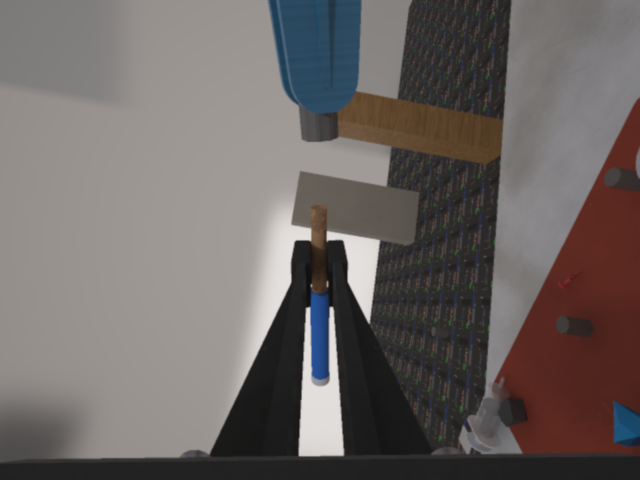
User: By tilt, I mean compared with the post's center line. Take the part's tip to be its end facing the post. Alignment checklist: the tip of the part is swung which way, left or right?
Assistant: right

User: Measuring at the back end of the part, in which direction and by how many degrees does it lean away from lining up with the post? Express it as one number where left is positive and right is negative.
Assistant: +3.4°

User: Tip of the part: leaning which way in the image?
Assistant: Right

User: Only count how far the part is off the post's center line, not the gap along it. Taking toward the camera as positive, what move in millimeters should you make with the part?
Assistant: -3.7 mm

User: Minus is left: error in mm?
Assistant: 0.8 mm

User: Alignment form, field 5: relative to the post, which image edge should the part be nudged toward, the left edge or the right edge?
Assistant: Left edge

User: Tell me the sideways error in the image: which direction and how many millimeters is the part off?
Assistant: Right, 0.8 mm
